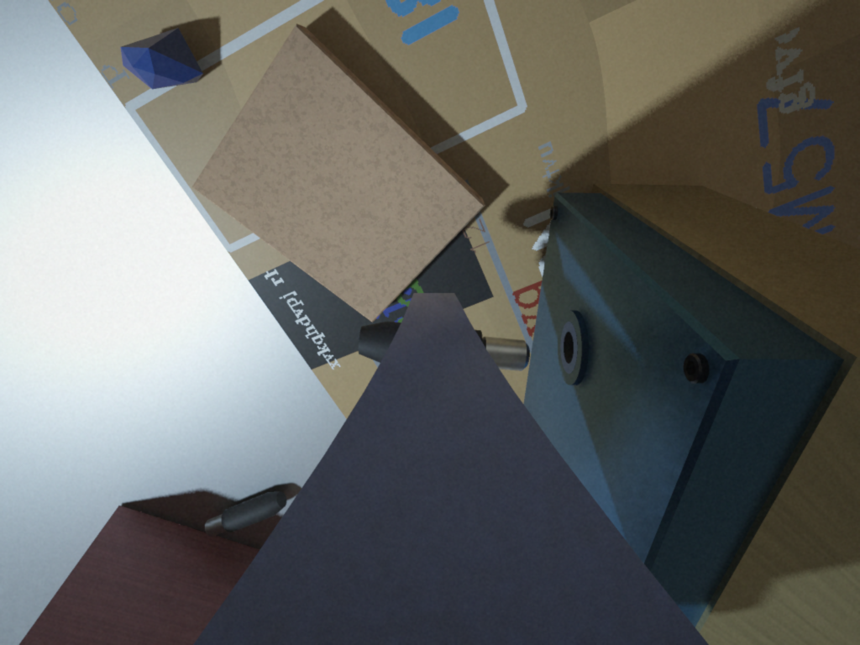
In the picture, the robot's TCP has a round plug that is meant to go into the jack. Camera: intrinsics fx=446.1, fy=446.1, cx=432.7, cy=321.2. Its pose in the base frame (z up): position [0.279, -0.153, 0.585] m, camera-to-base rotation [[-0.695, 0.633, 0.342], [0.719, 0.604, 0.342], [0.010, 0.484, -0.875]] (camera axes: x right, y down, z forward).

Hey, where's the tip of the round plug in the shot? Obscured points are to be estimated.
[526, 356]

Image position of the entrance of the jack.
[568, 347]

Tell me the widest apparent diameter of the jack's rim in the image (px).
32

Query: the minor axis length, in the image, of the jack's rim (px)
10

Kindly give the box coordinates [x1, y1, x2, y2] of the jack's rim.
[563, 331, 573, 363]

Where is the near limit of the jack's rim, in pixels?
[573, 347]

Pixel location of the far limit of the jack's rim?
[563, 347]

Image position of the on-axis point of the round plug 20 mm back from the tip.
[457, 349]

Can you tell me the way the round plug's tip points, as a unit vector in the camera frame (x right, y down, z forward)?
[0.99, 0.10, 0.06]

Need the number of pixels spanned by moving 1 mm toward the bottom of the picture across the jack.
3.5

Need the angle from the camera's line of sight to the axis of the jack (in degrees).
72

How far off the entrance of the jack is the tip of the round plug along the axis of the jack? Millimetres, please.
12.2 mm

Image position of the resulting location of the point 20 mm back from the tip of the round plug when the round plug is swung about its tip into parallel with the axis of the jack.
[457, 355]

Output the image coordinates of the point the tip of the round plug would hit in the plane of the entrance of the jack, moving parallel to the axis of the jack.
[569, 356]

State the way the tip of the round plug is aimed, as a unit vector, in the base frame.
[-0.61, 0.79, 0.01]

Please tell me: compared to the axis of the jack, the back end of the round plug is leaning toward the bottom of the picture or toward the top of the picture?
up

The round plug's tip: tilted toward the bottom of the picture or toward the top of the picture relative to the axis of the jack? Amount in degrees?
5 deg down

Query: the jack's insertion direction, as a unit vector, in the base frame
[-0.68, 0.73, 0.00]

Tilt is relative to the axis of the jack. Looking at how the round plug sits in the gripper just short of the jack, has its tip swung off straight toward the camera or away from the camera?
Its tip has swung 3° away from the camera.

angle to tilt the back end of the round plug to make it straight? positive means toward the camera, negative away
-3°

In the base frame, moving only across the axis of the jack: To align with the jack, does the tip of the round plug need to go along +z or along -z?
-z

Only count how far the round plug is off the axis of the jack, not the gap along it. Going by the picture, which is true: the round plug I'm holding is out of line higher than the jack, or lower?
lower

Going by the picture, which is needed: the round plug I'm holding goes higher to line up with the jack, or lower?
higher

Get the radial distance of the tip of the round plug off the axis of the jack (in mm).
2.6

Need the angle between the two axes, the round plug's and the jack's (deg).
5
